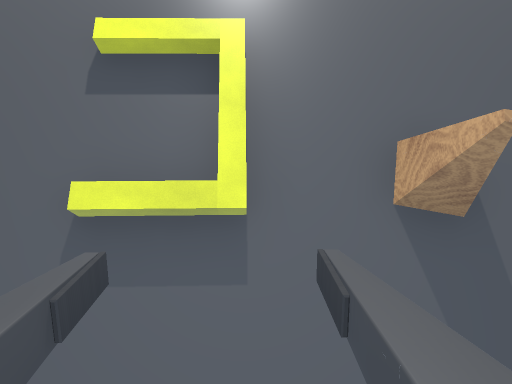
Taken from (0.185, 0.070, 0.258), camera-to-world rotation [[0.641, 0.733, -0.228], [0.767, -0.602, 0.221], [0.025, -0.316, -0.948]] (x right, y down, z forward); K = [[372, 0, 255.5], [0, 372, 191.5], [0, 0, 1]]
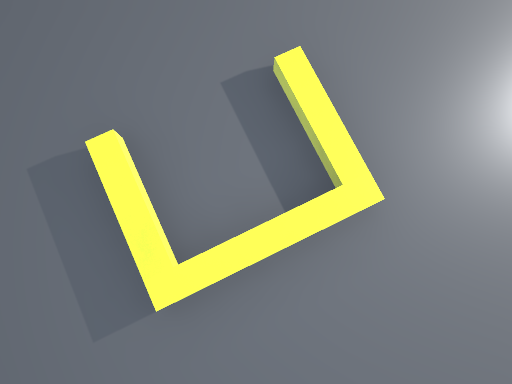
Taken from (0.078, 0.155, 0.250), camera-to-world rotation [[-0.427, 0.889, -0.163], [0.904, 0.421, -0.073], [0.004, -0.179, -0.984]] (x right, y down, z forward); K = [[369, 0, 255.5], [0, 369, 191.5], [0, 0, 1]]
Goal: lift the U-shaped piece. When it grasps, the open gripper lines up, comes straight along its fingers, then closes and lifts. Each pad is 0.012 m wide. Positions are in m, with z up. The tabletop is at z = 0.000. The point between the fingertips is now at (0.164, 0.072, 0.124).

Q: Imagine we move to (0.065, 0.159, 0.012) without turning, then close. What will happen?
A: It's held firmly, and lifts cleanly.

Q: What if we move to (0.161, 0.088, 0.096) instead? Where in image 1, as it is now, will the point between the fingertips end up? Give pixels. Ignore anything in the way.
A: (243, 244)

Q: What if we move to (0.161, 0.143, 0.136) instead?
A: (359, 130)
